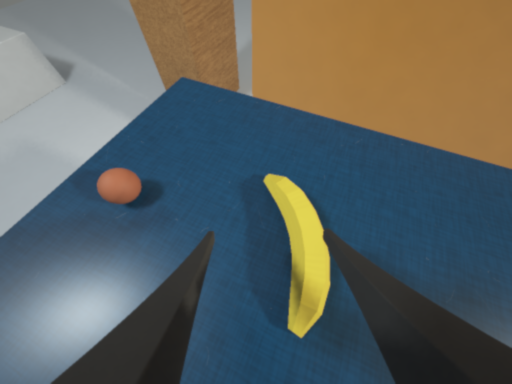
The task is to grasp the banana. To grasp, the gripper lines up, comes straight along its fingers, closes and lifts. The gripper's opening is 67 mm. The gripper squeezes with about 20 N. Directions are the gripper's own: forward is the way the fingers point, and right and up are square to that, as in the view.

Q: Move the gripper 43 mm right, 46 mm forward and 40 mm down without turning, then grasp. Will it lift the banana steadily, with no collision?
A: Yes
